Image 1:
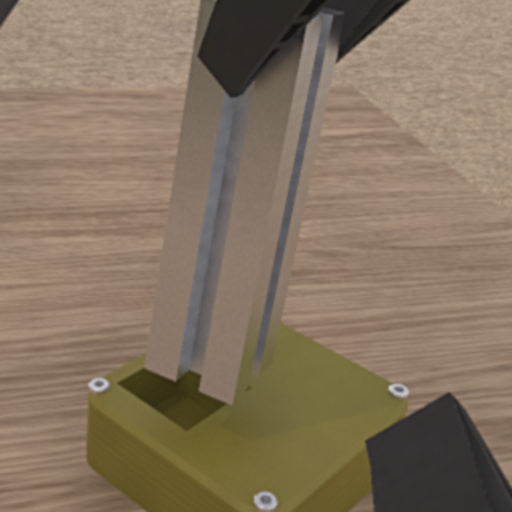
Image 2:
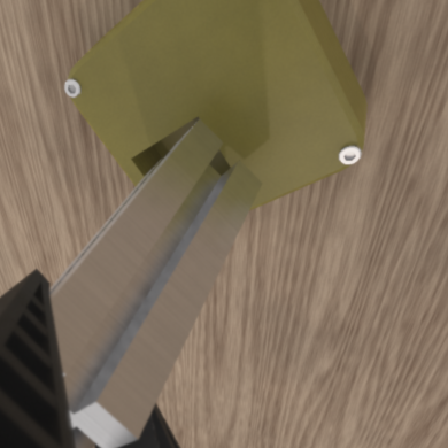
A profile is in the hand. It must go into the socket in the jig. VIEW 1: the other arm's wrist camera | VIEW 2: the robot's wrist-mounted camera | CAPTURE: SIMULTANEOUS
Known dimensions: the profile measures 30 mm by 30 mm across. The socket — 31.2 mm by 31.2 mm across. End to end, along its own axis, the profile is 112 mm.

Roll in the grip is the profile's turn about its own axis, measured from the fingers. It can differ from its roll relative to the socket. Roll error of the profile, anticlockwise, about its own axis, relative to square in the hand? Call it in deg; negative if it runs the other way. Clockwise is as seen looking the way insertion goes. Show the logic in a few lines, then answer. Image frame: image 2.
Across its leading end, its midline runs from [169, 150] to [229, 210]
Square in the fingers, that would run from [177, 143] to [220, 215]
So it's rolled about 14° anticlockwise
So: 14
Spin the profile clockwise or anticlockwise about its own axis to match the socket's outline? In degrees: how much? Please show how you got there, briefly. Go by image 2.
Across its leading end, its midline runs from [169, 150] to [229, 210]
Matched to the socket, that would run from [177, 143] to [220, 215]
So it's rolled about 14° anticlockwise
So: 14 deg clockwise
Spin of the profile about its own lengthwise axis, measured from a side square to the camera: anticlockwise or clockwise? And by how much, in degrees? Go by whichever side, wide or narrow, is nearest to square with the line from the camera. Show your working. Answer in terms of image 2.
Across its leading end, its midline runs from [169, 150] to [229, 210]
Square to the camera, that would run from [164, 157] to [235, 203]
So it's rolled about 13° clockwise
So: 13 deg clockwise
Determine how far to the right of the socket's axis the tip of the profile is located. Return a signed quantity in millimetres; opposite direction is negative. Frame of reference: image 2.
6.1
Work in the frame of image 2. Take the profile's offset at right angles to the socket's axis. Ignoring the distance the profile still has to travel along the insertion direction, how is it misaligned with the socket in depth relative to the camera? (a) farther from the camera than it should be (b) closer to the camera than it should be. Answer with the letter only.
b
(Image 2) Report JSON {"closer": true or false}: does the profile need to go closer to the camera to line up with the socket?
{"closer": false}
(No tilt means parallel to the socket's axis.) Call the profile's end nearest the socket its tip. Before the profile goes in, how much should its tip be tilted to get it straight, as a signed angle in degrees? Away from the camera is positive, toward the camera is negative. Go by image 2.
-3°
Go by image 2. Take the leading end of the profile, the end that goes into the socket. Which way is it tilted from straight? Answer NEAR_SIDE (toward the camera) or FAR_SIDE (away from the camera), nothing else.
FAR_SIDE
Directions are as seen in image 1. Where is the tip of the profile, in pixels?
[209, 365]
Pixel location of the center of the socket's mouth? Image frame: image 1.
[184, 385]
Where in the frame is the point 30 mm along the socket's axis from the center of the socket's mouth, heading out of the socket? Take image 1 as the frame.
[191, 307]
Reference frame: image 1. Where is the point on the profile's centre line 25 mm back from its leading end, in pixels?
[222, 294]
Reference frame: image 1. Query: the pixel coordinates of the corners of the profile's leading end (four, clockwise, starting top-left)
[144, 367], [190, 329], [272, 362], [232, 405]
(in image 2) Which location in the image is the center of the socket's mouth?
[185, 172]
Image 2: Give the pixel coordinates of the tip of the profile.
[199, 180]
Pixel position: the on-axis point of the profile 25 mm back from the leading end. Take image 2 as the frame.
[177, 214]
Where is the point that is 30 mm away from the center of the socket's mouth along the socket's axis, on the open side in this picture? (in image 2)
[163, 216]
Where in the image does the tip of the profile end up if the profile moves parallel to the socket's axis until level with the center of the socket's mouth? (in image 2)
[208, 160]
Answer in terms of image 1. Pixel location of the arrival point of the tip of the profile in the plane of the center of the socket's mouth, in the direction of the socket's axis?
[206, 400]
